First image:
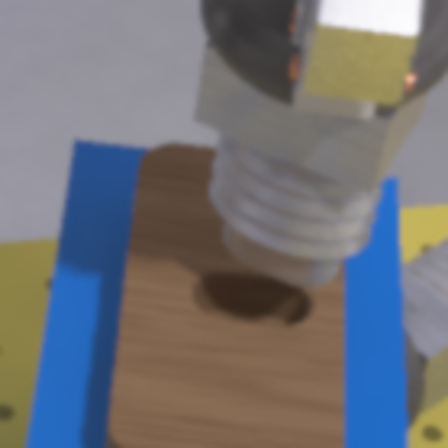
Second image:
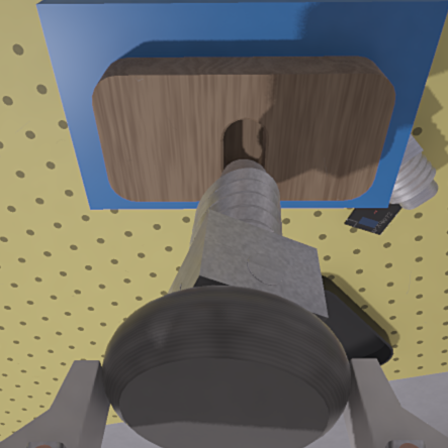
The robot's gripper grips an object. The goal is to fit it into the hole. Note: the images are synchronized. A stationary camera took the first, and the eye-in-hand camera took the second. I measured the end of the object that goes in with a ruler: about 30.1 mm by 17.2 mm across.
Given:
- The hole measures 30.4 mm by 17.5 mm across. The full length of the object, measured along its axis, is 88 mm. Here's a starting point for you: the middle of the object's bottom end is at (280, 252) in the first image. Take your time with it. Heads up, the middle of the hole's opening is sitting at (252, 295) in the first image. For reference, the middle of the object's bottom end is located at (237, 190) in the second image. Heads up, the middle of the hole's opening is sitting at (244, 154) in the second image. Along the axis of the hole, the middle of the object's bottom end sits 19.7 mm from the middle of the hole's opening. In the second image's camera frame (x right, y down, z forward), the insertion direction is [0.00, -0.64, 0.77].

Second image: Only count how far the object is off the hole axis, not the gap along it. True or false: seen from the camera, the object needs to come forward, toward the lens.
True
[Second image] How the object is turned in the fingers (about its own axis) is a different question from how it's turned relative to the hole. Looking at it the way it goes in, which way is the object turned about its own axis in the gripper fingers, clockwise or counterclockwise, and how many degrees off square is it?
23° clockwise
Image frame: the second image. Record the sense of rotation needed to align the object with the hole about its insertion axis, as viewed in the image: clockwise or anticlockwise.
anticlockwise
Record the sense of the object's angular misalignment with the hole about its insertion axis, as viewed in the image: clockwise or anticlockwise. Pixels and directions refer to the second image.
clockwise
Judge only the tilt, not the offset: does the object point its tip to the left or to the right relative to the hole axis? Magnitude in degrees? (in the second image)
right, 4°
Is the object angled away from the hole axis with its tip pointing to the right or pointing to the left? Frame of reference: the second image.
right
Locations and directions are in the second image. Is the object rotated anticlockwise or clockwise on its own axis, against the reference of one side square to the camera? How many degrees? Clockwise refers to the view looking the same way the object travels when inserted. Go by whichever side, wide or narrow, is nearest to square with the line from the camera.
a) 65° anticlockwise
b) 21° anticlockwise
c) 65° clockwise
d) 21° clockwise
d
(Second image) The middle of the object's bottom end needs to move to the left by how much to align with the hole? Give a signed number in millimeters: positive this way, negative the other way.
-3.7
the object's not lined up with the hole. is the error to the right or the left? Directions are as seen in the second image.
to the left
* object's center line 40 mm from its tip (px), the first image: (304, 139)
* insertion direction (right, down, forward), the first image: [-0.08, 0.74, 0.66]
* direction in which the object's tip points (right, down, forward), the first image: [-0.07, 0.70, 0.71]
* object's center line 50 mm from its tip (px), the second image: (231, 287)
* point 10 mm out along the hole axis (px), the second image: (245, 167)
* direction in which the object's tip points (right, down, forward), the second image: [0.06, -0.64, 0.77]
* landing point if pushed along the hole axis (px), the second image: (236, 164)
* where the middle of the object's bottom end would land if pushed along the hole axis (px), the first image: (269, 307)
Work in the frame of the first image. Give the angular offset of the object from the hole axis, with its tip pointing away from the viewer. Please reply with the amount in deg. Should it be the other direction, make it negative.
4
